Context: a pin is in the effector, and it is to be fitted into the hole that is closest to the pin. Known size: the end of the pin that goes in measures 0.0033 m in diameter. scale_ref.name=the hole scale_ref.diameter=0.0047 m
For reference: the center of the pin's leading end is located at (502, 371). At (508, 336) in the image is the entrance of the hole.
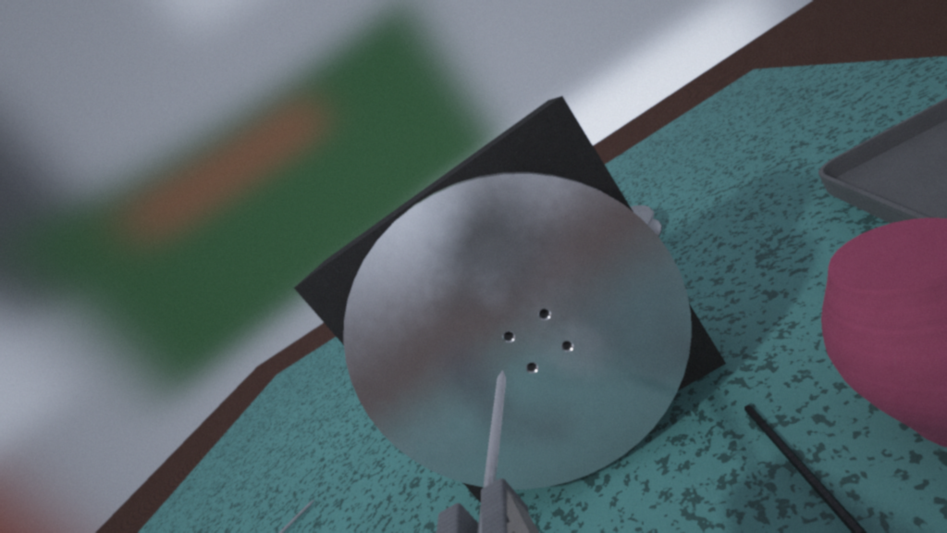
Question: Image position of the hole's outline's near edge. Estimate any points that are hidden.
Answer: (508, 332)
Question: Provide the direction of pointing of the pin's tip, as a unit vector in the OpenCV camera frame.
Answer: [0.10, -0.36, 0.93]
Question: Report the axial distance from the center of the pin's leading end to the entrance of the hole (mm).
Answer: 31.9
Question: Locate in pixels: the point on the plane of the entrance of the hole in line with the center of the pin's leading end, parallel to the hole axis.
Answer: (499, 334)
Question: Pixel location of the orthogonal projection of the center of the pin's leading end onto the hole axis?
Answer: (512, 374)
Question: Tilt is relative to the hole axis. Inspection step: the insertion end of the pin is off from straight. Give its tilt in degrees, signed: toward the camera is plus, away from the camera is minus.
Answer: 3°
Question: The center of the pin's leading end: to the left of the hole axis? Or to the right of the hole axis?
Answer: left
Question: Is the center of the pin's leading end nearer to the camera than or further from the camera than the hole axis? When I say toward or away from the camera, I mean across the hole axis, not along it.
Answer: nearer
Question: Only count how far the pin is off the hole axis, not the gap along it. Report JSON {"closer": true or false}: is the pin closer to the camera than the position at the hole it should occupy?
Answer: {"closer": true}
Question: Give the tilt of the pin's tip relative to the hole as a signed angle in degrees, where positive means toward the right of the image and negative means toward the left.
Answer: +6°
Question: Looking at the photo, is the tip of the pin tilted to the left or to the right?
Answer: To the right.
